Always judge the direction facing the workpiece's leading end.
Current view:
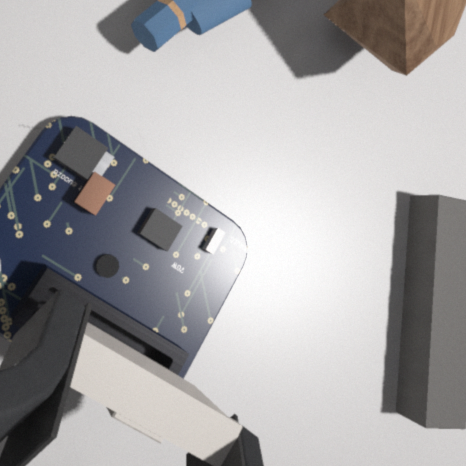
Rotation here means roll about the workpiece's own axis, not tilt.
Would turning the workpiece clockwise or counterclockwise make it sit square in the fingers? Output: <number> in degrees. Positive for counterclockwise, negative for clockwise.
6
